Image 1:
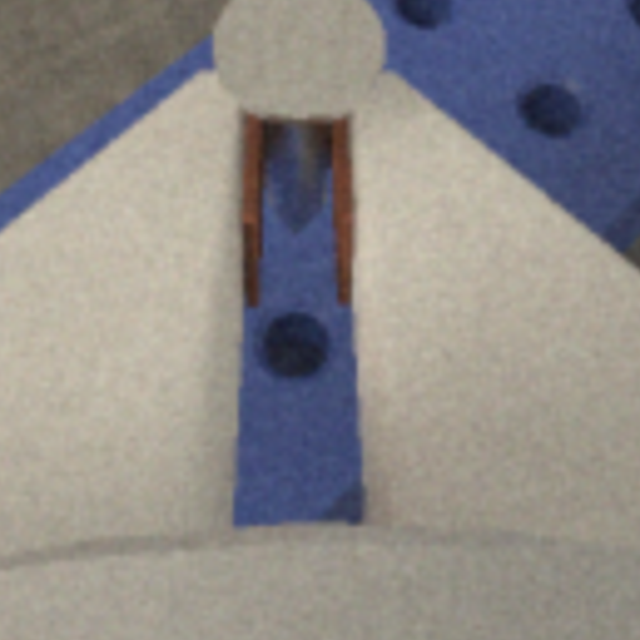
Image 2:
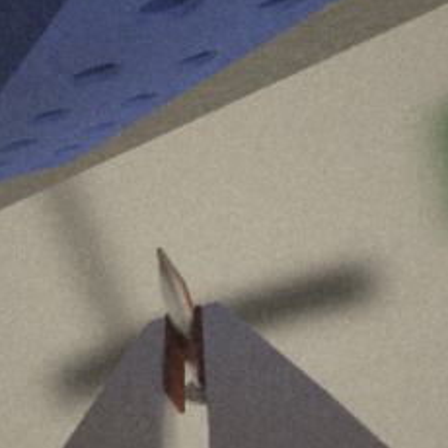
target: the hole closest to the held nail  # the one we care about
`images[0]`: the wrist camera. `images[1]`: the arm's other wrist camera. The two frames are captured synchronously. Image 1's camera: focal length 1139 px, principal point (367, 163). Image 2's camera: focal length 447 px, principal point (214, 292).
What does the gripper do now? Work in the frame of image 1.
It's lined up and straight, so push it straight in.
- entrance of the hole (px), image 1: (296, 341)
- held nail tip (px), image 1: (296, 231)
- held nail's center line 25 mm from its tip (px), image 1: (298, 81)
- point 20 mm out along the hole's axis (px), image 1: (296, 273)
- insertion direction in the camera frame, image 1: [-0.05, 0.46, 0.89]
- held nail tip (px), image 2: (158, 247)
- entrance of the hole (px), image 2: (95, 75)
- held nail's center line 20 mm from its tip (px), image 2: (193, 345)
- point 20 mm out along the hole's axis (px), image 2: (138, 193)
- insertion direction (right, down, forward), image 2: [-0.31, -0.92, -0.25]
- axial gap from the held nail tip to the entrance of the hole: 30.2 mm
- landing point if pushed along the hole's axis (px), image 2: (95, 75)
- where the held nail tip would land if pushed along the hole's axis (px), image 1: (296, 341)
